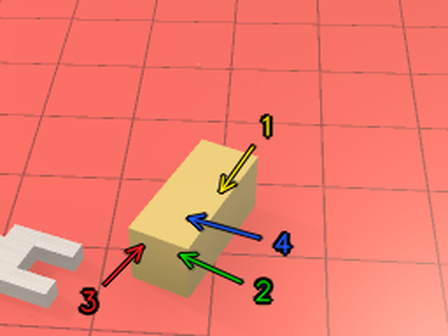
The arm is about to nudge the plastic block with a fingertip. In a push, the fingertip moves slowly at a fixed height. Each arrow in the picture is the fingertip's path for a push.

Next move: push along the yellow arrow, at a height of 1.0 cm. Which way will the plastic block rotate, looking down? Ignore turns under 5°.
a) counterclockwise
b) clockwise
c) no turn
c
